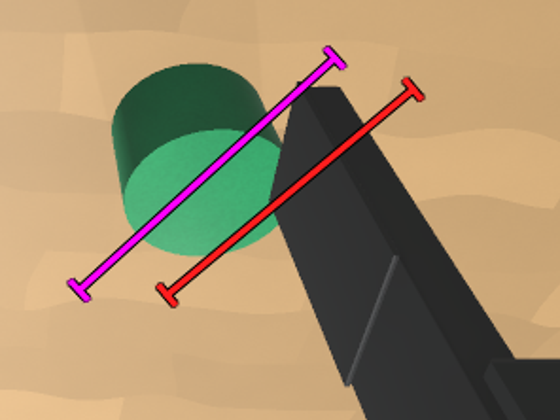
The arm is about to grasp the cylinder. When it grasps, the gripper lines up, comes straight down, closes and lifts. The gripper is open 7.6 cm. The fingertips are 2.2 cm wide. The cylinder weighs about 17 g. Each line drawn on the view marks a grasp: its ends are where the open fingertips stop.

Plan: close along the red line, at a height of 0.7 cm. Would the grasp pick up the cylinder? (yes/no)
no
